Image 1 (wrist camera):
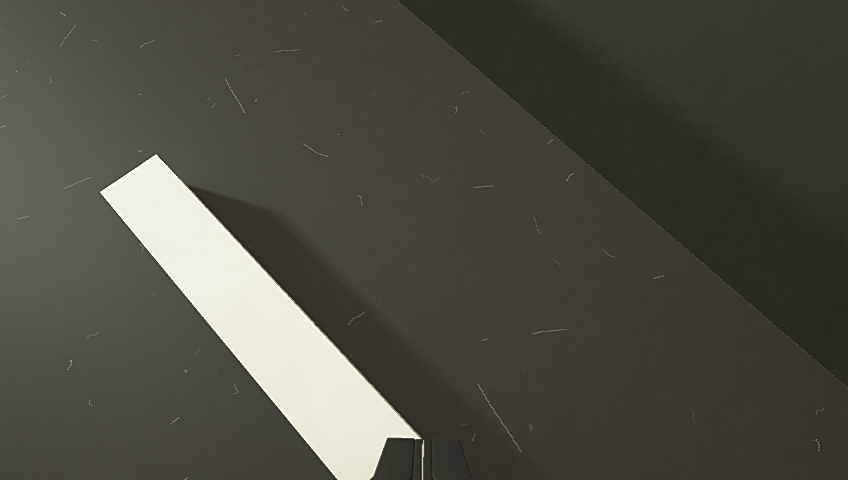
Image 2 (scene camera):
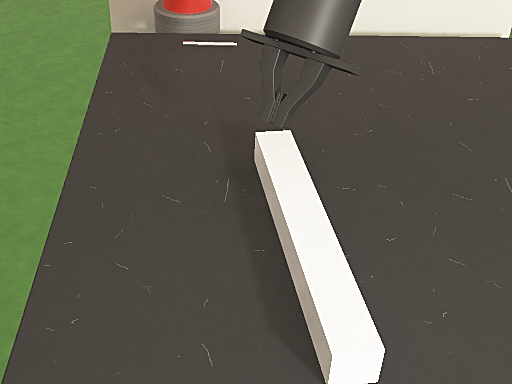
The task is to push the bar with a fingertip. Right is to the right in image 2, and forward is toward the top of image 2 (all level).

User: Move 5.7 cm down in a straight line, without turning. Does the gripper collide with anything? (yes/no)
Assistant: yes
